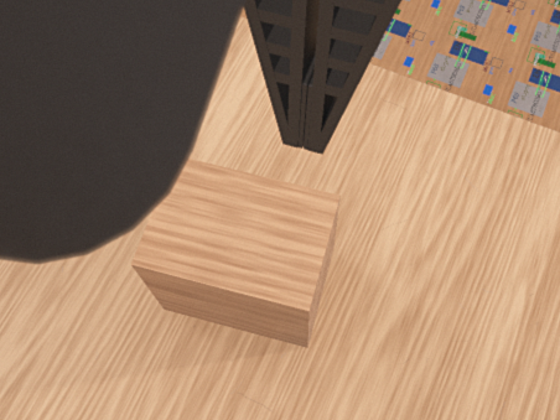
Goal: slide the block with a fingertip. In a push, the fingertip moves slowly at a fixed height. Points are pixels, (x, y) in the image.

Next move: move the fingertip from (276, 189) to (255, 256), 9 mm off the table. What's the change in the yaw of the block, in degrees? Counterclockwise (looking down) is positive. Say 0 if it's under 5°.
0
